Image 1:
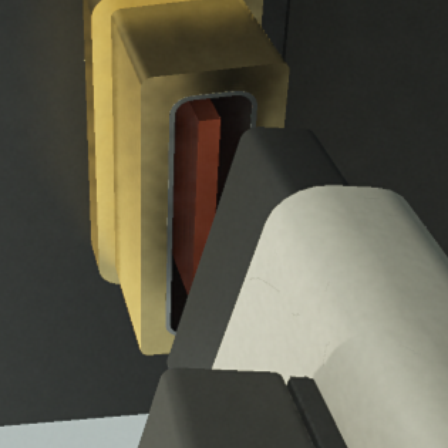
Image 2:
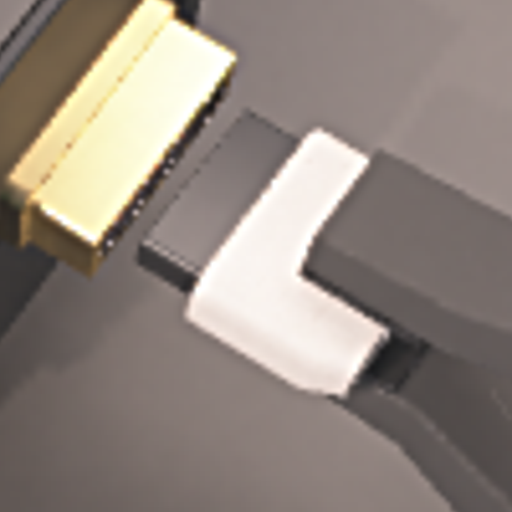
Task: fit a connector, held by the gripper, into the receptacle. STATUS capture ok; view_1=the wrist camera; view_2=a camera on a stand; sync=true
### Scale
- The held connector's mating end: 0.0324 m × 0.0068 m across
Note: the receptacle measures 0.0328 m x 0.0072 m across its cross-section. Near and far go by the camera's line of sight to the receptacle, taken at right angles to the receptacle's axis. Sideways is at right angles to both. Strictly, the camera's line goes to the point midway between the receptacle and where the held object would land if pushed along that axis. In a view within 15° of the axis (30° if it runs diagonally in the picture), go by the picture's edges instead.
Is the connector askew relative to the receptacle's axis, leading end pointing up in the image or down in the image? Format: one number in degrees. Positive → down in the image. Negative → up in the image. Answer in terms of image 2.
0
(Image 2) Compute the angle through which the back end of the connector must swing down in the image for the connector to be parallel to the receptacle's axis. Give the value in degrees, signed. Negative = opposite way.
0
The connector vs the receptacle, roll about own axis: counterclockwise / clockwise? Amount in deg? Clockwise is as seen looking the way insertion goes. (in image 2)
12° clockwise
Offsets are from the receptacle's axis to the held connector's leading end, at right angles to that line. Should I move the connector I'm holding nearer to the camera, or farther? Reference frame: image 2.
I should move it nearer.
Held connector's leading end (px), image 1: [234, 257]
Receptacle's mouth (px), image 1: [207, 223]
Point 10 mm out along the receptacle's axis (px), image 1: [243, 305]
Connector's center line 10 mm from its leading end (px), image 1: [276, 345]
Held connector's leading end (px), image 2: [191, 184]
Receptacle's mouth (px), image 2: [163, 167]
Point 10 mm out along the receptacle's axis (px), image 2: [218, 201]
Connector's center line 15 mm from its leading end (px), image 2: [275, 235]
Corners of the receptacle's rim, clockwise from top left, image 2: [223, 78], [218, 100], [102, 256], [105, 236]
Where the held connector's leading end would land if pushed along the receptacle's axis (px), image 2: [164, 167]
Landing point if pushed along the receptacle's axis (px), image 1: [217, 219]
